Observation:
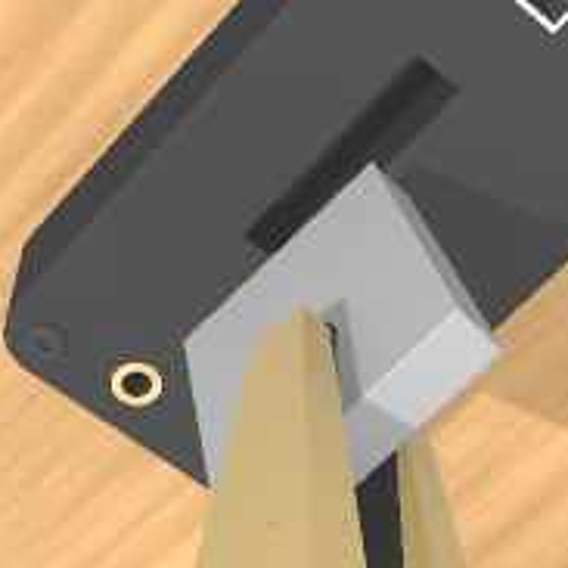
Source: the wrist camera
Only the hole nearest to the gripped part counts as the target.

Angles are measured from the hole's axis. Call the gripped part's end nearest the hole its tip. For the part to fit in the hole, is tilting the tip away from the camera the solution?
No

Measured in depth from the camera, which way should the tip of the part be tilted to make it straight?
Toward the camera

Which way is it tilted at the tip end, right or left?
left

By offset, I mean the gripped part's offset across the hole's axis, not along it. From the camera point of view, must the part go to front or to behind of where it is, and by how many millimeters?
To front, 7 mm

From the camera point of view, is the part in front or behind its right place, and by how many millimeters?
Behind, 7 mm

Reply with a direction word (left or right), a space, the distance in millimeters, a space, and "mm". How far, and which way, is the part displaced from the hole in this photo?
left 7 mm

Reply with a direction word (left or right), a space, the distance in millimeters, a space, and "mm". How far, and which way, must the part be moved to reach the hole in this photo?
right 7 mm

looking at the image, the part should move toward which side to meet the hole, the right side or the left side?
the right side

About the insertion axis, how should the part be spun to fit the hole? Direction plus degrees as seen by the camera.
CCW 6°
